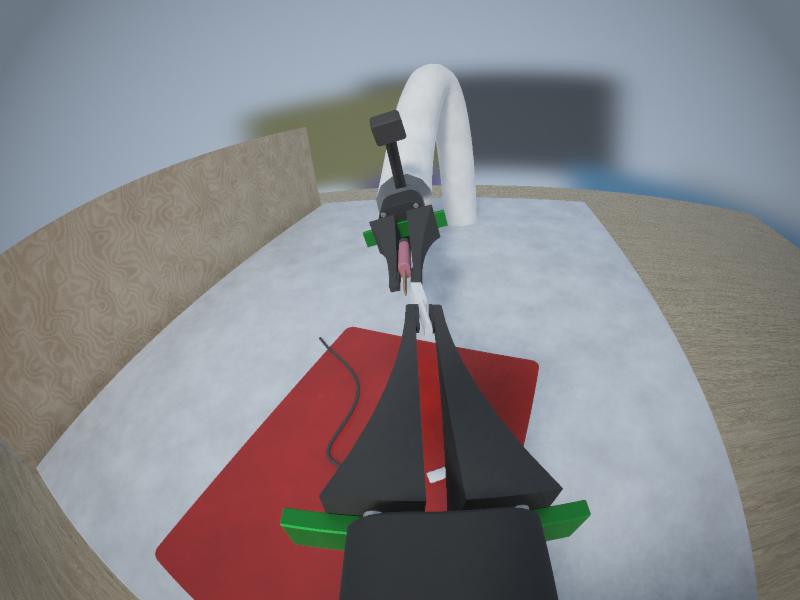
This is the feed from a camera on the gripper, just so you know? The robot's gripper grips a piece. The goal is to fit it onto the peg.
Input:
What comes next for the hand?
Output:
Swing the piece's back end 5 deg to the left and 5 deg away from the viewer, pivoting on its leading end. Twist it 17 deg anticlockwise, as seen from its back end. Move the piece 7 mm to the left and 3 mm away from the viewer. Then guide it straight on.

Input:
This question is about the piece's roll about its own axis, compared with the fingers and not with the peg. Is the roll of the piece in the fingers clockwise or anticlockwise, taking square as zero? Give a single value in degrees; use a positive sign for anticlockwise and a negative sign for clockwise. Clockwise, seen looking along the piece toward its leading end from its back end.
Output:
0

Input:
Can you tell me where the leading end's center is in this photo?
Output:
(415, 289)

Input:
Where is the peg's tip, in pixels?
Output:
(405, 292)

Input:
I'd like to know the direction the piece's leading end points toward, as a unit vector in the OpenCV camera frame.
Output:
[-0.08, -0.42, 0.91]

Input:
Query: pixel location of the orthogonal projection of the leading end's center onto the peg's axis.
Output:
(405, 294)

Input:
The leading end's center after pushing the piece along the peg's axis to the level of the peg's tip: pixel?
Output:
(415, 287)
